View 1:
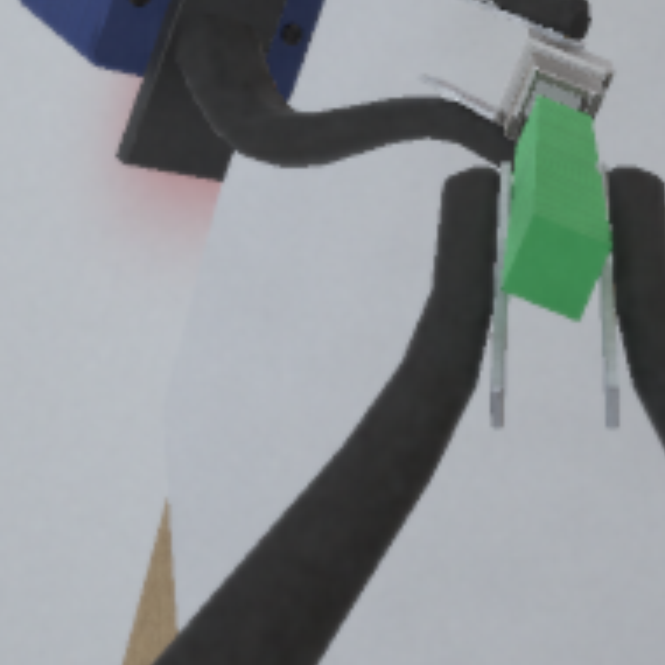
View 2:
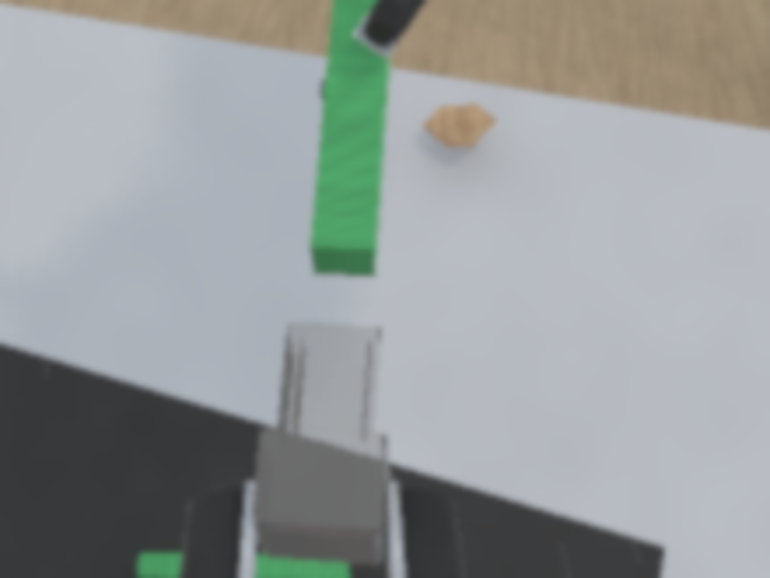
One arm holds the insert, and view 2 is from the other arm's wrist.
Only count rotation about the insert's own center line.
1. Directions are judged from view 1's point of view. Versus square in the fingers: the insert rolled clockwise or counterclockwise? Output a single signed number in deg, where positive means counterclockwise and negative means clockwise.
-23
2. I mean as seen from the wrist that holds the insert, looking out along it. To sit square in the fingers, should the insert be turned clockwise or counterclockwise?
counterclockwise
